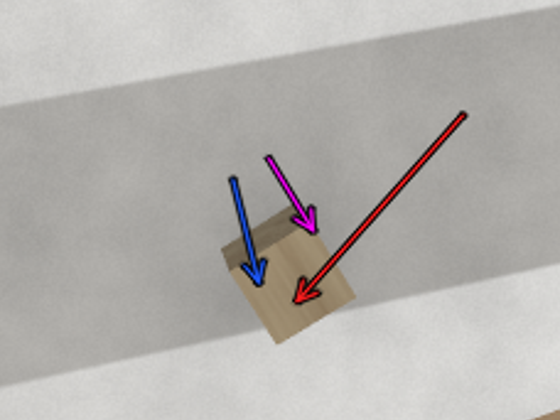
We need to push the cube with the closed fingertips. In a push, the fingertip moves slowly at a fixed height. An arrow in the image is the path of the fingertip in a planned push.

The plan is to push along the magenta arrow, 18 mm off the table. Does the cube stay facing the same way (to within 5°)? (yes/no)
no
